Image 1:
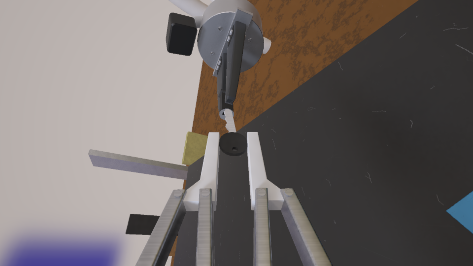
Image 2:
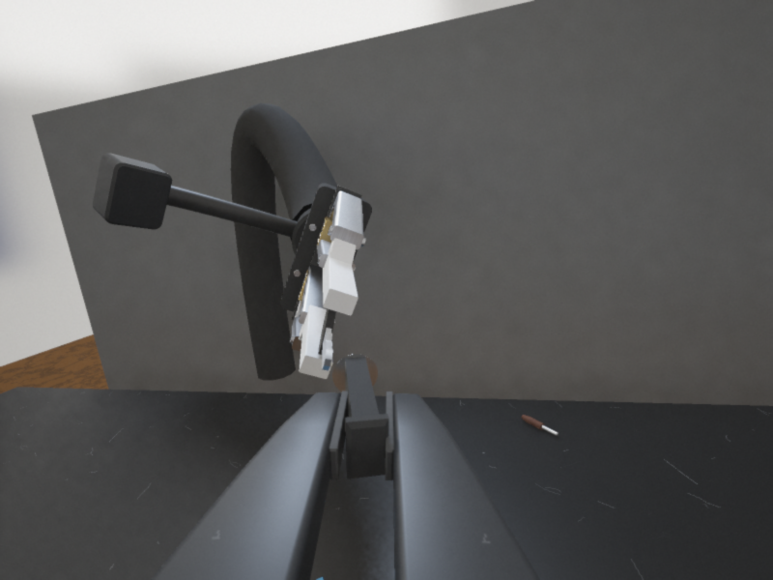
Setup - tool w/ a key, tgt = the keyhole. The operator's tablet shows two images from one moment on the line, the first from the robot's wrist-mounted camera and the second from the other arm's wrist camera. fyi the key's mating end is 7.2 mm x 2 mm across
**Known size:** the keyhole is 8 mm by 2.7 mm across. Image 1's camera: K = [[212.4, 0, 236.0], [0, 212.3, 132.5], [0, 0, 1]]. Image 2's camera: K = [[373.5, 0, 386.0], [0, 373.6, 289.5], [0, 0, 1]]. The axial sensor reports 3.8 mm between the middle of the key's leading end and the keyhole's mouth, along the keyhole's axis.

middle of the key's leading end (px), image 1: x=226, y=109
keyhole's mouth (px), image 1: x=226, y=114
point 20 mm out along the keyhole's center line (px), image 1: x=226, y=129
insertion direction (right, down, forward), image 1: [-0.04, -0.69, 0.72]
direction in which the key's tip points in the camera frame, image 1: [-0.15, -0.72, 0.68]
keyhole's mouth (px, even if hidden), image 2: x=355, y=374
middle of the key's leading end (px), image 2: x=327, y=362
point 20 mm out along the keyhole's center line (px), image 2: x=350, y=345
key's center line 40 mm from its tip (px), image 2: x=327, y=327
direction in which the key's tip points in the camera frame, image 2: [0.16, 0.16, -0.97]
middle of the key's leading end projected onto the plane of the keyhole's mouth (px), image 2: x=327, y=368
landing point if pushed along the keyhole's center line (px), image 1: x=226, y=107

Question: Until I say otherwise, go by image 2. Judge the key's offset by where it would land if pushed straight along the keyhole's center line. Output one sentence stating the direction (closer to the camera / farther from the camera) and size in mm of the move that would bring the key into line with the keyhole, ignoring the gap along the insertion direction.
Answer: Move it 3.1 mm farther from the camera.

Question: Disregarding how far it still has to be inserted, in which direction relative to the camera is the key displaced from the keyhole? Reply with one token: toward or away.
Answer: toward

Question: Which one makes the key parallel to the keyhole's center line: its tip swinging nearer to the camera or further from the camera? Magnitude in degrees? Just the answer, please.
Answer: further, 7°

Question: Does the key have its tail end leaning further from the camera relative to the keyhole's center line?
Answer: yes

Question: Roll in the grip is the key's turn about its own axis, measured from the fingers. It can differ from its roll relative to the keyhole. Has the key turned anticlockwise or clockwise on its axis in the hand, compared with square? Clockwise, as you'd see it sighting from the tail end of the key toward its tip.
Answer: clockwise

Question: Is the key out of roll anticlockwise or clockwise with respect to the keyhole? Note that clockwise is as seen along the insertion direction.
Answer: anticlockwise

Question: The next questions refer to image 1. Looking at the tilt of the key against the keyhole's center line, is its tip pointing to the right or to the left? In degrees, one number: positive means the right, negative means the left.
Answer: -6

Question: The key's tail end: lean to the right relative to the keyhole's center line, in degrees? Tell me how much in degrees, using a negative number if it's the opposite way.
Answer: 6

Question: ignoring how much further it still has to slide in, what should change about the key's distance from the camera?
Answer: make it farther

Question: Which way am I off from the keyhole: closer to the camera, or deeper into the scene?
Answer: Closer to the camera.
